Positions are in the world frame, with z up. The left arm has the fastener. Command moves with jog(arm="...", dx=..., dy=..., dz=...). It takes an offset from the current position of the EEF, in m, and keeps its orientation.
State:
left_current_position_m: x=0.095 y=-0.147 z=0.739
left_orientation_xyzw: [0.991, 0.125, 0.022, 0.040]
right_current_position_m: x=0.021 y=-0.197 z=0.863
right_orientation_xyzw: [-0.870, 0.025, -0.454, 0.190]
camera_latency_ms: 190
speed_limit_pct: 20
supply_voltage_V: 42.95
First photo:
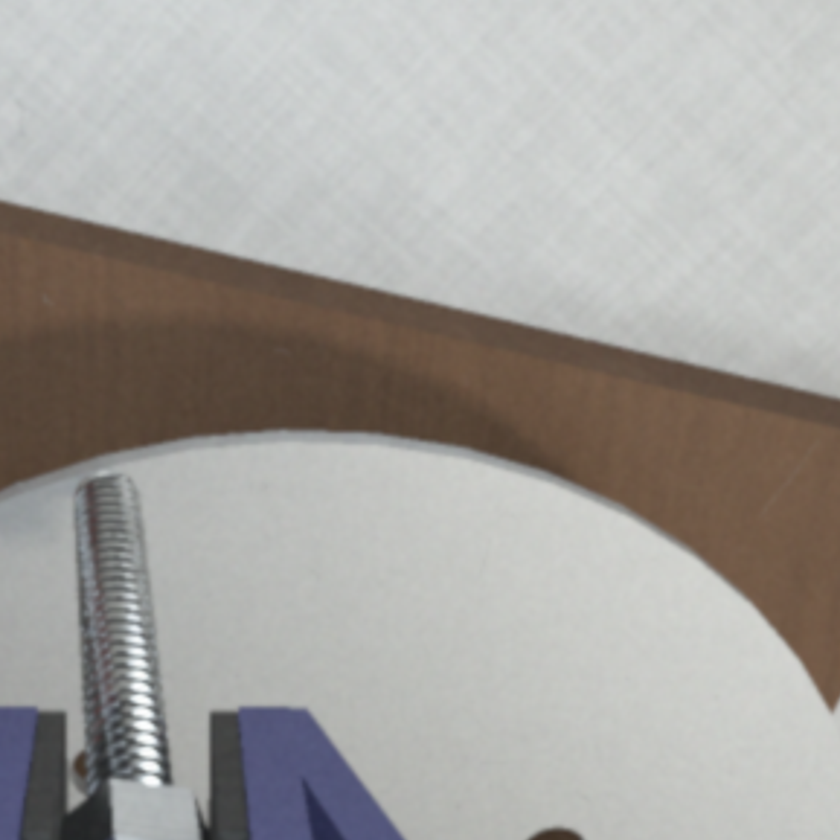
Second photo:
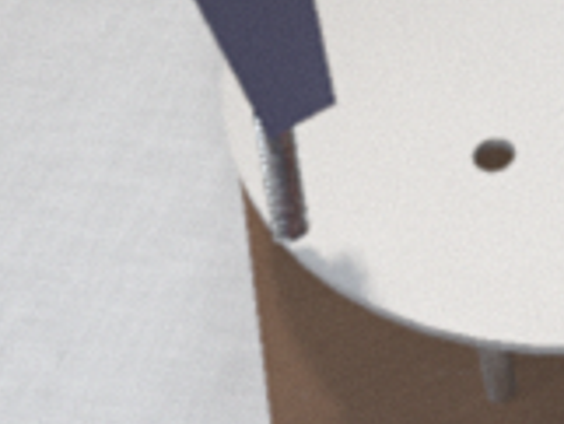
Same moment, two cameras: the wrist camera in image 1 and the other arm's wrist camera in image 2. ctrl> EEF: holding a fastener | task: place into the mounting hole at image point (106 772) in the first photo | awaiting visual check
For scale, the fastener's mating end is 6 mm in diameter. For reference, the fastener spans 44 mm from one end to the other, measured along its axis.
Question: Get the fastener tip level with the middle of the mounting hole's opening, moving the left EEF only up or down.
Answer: jog(arm="left", dx=0.000, dy=0.000, dz=-0.005)
